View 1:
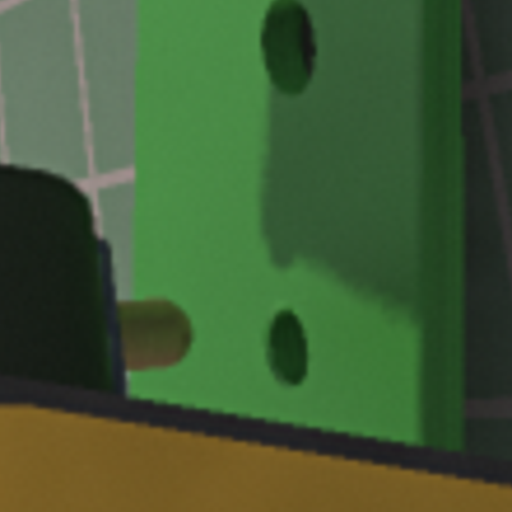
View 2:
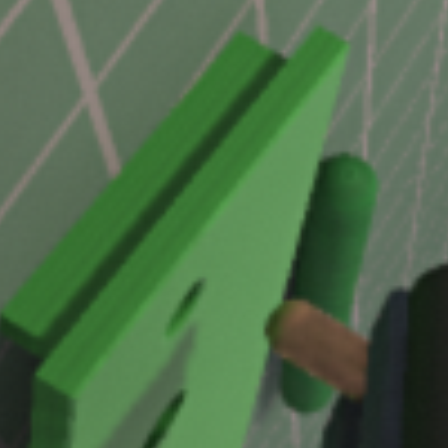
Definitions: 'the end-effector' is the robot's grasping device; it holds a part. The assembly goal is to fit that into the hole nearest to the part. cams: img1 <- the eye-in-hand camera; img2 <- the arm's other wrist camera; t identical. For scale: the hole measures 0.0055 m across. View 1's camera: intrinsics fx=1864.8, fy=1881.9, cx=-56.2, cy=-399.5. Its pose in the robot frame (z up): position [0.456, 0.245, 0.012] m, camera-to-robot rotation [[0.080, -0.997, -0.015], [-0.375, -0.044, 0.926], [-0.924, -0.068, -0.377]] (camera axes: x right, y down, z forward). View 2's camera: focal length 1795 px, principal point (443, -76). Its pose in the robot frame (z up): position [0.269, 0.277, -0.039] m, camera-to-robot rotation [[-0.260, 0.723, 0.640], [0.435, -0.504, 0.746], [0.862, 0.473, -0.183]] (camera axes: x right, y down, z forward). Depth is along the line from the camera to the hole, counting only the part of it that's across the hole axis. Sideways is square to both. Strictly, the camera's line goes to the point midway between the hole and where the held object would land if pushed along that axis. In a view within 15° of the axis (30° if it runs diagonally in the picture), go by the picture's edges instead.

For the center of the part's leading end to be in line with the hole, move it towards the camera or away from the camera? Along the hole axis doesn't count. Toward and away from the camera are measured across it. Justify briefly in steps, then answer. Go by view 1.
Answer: View 1: tip at (188, 330), hole at (285, 346)
View 2: tip at (270, 314), hole at (184, 310)
Let g be the gap along the axis, d the offset away from view 1's camera, and s the offset downward in view 1
s ≈ -1.8 mm
In view 1 it looks 7.3 mm out along the axis: 0.85 g + 0.53 d = 7.3
In view 2 it looks -3.5 mm across the axis (down is positive): -0.99 d - 0.17 s = -3.5
Solving: g = 6.2 mm, d = 3.8 mm
Answer: Towards
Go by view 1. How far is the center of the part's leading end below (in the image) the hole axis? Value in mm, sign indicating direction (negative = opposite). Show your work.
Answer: Tip at (188, 330), hole at (285, 346)
Gap along the axis ≈ 6.2 mm
Pushed straight in, it lands at (256, 324)
Its miss has a component of 24.7 px up in the image
Scale that way ≈ 13.88 px/mm
Offset = 24.7 / 13.88 = 1.8 mm
Answer: -1.8
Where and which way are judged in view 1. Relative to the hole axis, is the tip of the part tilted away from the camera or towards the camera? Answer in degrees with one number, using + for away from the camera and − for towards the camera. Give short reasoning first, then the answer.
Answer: If it were straight, the part would be seen about 61° from end-on
It's seen about 61° from end-on
Its rear end leans 61 - 61 = 0°
Answer: 0
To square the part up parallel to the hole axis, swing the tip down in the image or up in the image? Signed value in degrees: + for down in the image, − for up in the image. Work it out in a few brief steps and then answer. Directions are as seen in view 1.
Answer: Tip at (188, 330)
10 mm back along its center line: (73, 340)
If it were straight, that would be at (73, 340)
The difference has a component of 0.0 px up in the image
At about 14.24 px/mm, that's 0.0 / 14.24 = 0.0 mm
Its rear end leans asin(0.0 / 10) = 0° that way
Answer: 0
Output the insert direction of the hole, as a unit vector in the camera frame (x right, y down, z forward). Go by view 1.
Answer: [0.92, 0.07, 0.38]
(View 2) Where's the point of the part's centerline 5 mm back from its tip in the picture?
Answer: (318, 344)
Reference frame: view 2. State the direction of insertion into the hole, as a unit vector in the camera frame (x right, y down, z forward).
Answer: [-0.86, -0.47, 0.18]
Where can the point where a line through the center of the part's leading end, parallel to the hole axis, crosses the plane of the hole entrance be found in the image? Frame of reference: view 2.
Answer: (210, 278)
